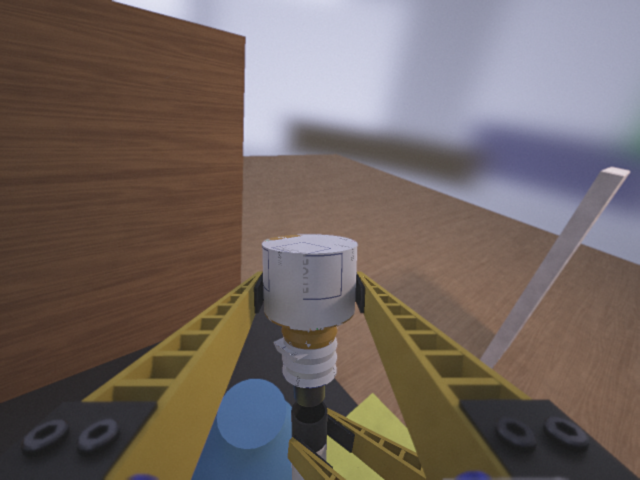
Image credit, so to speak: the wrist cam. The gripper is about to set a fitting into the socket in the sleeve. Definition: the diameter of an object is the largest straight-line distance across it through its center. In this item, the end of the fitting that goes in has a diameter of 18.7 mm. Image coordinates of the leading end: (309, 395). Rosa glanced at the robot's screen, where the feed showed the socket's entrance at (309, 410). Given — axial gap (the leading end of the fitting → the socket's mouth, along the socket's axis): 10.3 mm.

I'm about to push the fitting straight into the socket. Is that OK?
Yes. It's lined up and straight, so push it straight in.
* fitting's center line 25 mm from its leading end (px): (309, 357)
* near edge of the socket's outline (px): (309, 423)
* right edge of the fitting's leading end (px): (324, 395)
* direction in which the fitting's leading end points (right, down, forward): [-0.01, 0.98, 0.19]
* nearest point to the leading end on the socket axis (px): (309, 395)
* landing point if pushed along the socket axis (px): (309, 410)
